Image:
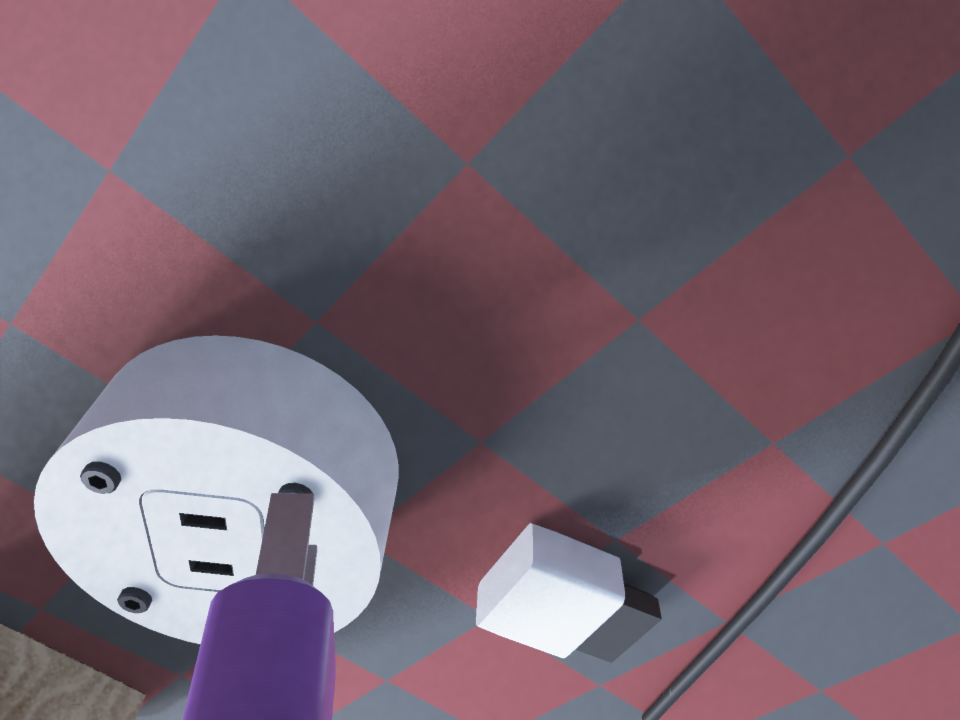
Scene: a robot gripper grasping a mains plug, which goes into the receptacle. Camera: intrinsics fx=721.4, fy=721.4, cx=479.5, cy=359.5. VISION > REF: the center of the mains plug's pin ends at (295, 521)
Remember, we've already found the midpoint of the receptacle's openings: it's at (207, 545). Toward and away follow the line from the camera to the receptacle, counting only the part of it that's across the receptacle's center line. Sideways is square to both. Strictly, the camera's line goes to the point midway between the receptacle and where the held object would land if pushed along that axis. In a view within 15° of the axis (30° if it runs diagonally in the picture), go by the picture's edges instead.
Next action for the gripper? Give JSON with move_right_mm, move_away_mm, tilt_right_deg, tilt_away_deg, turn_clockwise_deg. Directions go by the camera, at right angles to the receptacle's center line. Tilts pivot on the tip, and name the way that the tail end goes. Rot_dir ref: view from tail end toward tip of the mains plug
{"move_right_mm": -12.0, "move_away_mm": 24.2, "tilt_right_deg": -8, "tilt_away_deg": -1, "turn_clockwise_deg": 0}

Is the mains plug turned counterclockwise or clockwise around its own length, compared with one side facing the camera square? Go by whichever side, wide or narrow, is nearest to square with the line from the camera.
Counterclockwise
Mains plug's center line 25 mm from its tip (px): (271, 676)
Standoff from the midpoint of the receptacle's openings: 0.0087 m
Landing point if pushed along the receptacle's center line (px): (308, 481)
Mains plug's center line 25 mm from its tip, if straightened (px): (245, 668)
